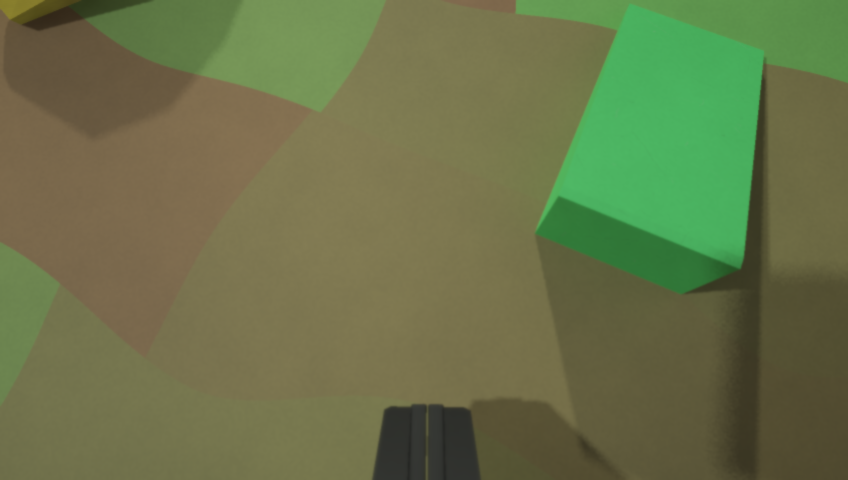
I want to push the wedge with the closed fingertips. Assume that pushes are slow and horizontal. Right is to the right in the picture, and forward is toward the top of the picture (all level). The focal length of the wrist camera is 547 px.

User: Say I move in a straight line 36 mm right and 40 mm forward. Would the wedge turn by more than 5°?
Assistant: No
